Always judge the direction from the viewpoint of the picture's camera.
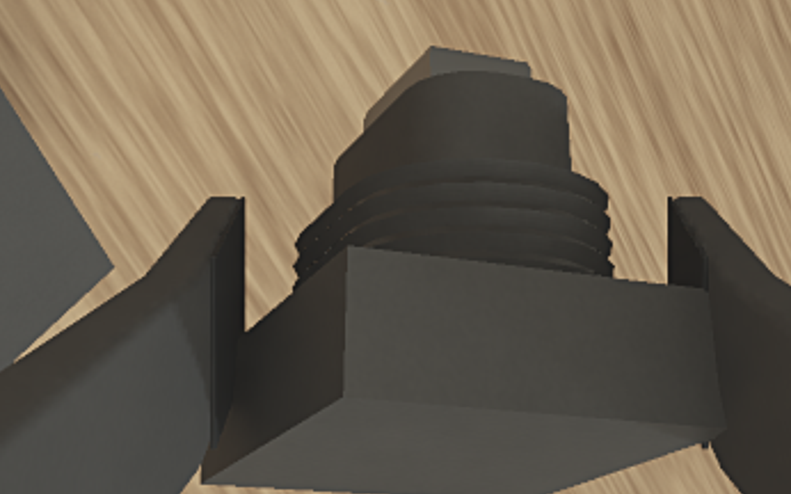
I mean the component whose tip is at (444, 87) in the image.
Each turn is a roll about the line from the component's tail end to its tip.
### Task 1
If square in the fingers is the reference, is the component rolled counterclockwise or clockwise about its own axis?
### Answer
clockwise
